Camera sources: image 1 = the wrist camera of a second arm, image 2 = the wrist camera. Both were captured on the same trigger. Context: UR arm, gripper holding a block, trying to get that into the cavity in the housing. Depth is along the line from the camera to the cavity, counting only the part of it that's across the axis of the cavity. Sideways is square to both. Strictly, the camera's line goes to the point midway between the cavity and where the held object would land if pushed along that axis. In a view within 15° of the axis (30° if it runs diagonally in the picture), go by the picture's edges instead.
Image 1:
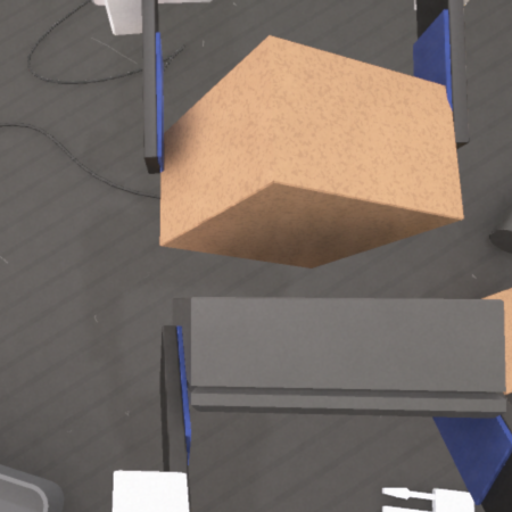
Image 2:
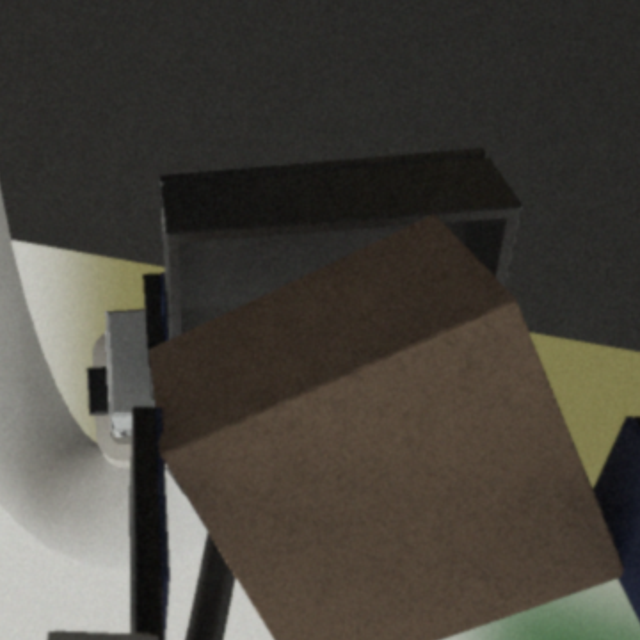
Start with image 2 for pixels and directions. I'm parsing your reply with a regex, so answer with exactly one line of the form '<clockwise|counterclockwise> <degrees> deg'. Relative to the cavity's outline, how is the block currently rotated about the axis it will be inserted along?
counterclockwise 24 deg
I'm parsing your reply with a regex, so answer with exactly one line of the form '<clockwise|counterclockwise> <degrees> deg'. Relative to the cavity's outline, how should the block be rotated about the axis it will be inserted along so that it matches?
clockwise 24 deg
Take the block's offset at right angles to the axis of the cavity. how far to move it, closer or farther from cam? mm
farther, 3.0 mm
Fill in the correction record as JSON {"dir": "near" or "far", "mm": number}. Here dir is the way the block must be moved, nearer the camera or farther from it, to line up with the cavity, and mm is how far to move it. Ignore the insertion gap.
{"dir": "far", "mm": 3.0}
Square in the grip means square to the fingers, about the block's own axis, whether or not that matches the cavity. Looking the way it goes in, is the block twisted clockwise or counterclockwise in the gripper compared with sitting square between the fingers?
It's twisted counterclockwise in the gripper.
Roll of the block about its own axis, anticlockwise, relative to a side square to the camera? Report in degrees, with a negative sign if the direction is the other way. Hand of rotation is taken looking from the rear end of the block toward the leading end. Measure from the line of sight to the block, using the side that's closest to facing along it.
2
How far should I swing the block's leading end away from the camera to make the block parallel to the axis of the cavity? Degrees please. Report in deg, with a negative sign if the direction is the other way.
-11
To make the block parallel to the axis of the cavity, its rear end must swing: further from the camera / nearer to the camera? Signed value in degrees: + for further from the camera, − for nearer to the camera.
11
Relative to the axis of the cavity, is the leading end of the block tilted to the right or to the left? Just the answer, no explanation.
left
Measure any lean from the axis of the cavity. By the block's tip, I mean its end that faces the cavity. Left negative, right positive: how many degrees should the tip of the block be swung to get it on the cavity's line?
4°
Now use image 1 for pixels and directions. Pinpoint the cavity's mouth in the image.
[302, 298]
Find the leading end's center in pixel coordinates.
[296, 234]
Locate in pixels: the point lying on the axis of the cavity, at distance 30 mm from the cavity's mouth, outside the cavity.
[301, 186]
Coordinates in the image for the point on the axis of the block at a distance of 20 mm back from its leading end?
[293, 165]
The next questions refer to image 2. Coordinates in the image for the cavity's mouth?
[329, 354]
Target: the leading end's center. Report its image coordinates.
[344, 400]
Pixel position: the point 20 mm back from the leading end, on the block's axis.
[371, 458]
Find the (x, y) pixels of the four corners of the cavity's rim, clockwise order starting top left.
[178, 242], [507, 217], [460, 451], [186, 464]
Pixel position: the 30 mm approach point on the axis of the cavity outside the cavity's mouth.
[360, 458]
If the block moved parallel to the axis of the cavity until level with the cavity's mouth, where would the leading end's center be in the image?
[327, 343]
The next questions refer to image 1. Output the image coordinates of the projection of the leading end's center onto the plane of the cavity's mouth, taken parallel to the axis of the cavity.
[297, 298]
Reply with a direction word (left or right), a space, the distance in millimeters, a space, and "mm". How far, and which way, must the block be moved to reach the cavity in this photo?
right 1.4 mm
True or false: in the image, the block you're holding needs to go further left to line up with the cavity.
False
